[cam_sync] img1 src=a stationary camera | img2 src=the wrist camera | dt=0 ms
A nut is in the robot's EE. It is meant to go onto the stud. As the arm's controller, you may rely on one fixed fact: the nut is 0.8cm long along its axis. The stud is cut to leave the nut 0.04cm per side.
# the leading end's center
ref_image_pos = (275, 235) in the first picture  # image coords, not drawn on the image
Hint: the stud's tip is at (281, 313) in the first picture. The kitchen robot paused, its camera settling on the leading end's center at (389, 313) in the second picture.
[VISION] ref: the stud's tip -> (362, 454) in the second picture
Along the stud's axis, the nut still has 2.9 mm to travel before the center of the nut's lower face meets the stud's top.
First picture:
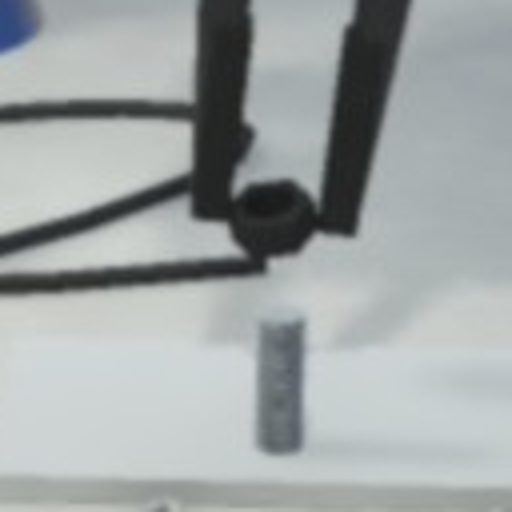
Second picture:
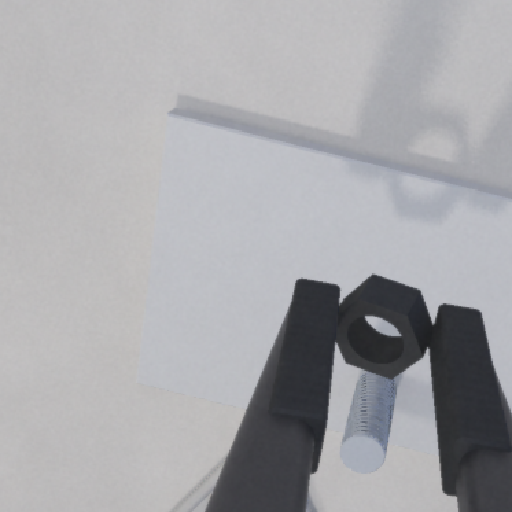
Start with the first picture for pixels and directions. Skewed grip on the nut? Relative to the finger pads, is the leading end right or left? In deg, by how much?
Right, 16°
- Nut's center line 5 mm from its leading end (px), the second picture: (381, 329)
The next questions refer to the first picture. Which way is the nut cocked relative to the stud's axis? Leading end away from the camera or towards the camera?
Away
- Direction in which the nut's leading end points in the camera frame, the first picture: [0.14, 0.82, 0.56]
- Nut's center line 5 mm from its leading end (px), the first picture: (271, 216)
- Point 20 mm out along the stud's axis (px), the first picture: (284, 218)
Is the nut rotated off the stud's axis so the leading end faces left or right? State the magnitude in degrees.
Right, 10°
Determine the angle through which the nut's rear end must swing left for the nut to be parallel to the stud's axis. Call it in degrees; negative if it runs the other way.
-10
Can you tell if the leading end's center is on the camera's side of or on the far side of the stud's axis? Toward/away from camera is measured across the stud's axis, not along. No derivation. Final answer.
Far side
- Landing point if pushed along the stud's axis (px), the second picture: (391, 307)
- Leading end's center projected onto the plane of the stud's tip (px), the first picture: (275, 249)
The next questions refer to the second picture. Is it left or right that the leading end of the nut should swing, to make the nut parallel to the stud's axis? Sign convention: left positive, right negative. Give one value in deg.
11
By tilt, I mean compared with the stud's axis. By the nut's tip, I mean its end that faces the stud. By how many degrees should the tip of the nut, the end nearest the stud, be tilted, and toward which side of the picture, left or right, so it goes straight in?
11° to the left
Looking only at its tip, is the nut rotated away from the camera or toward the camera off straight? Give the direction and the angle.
Toward the camera, 15°
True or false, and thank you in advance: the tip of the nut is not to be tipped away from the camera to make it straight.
False
